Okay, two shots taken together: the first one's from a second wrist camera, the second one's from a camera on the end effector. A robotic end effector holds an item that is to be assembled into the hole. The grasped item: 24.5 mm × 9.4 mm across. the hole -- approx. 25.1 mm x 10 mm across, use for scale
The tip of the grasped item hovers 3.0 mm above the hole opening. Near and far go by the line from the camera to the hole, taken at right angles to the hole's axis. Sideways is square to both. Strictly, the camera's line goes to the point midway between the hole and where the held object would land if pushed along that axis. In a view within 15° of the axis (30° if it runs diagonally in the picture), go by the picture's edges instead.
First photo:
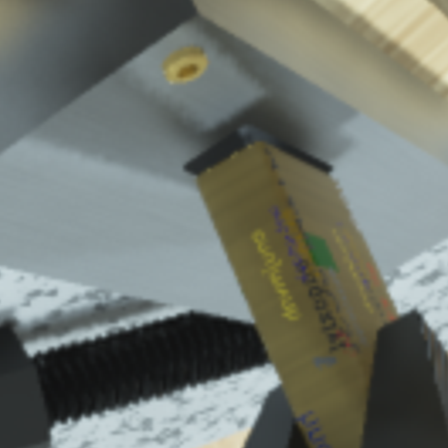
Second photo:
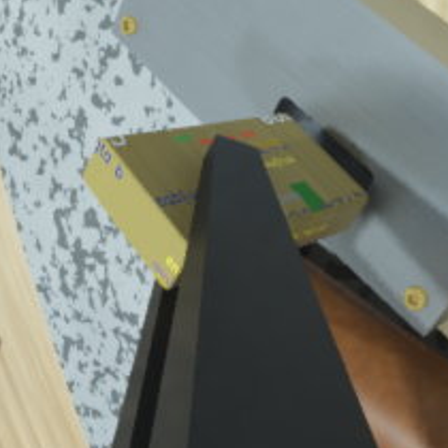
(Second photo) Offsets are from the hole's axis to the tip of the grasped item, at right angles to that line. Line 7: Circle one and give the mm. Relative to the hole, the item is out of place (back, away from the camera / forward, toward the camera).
Forward, toward the camera, 0.7 mm

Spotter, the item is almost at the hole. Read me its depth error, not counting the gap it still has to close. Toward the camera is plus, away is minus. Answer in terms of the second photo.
+0.7 mm

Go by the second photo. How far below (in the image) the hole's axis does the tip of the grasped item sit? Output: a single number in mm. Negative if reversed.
+3.0

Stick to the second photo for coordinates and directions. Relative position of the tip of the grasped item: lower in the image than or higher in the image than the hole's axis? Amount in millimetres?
lower, 3.0 mm

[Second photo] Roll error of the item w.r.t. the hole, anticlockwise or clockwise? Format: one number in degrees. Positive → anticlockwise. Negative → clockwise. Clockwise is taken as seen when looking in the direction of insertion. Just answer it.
-2

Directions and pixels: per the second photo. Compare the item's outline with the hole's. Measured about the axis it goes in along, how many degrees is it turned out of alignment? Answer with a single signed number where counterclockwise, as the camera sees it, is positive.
-2 degrees

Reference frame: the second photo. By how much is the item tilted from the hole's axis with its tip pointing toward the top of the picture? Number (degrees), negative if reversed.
-3

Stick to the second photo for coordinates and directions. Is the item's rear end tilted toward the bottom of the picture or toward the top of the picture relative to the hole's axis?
up

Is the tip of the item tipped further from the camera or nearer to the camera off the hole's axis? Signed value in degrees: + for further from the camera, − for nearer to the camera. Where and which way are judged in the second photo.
0

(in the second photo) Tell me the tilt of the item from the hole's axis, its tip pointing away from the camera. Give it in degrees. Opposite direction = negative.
0
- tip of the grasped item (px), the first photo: (269, 178)
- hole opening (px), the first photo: (262, 168)
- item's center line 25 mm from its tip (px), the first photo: (352, 365)
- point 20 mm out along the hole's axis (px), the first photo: (327, 309)
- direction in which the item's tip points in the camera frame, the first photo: [-0.40, -0.88, 0.26]
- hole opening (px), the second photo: (316, 153)
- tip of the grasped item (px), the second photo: (314, 170)
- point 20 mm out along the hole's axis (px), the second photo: (246, 173)
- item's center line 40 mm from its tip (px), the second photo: (151, 207)
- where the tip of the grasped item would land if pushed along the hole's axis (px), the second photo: (324, 167)
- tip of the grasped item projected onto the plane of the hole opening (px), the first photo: (259, 158)

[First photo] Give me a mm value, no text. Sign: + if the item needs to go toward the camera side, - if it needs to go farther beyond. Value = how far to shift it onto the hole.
-3.1

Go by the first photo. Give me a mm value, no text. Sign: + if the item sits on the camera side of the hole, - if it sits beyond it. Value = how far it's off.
3.1
